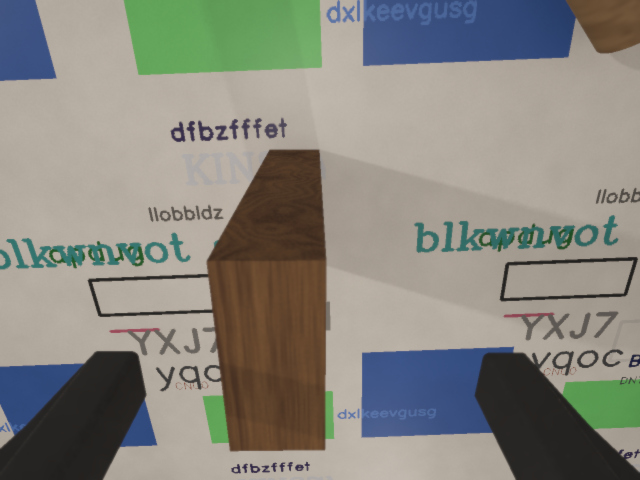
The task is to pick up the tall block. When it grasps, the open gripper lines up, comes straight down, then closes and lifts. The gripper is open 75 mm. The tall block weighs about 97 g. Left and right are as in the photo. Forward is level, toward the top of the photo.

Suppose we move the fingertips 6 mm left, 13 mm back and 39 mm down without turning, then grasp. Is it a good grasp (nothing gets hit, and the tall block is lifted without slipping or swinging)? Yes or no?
Yes

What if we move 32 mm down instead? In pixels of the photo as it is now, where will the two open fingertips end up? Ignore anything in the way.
(185, 299) and (438, 301)

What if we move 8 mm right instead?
(180, 373) and (513, 374)

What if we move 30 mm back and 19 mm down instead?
(186, 407) and (438, 408)

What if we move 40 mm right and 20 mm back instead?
(321, 436) and (625, 436)
